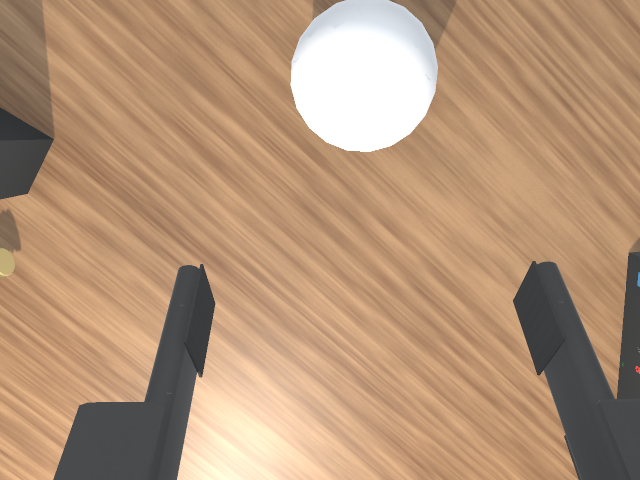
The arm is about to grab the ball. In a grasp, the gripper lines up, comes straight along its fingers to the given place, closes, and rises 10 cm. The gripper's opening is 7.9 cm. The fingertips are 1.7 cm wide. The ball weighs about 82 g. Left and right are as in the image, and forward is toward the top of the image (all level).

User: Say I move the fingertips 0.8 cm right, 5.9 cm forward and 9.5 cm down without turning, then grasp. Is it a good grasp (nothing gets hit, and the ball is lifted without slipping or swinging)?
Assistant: Yes.
